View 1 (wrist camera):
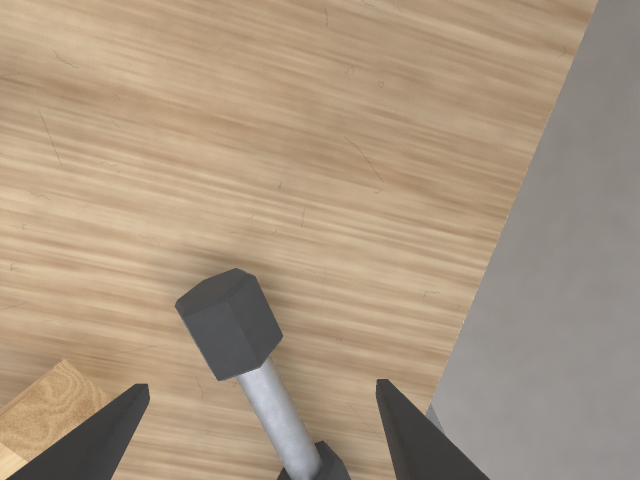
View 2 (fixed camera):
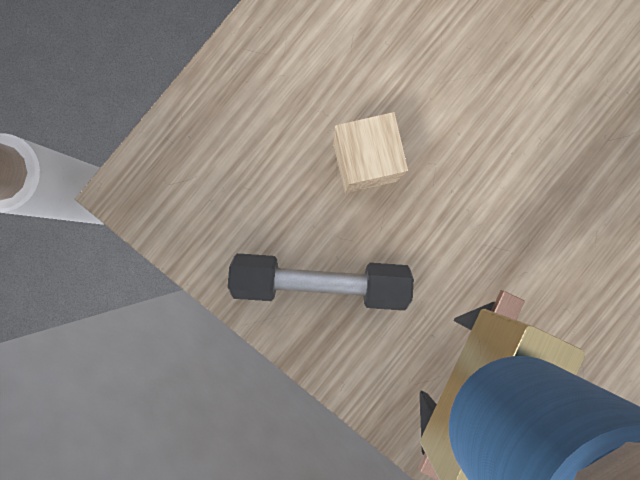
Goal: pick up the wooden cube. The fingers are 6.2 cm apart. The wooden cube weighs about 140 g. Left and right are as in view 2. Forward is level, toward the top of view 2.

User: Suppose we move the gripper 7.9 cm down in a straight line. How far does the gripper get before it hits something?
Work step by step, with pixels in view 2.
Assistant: Path of the gripper's tip: [440, 356] to [415, 334]
Height above the table: 13.1 cm to 5.2 cm
Nothing is in the way.
Answer: All the way
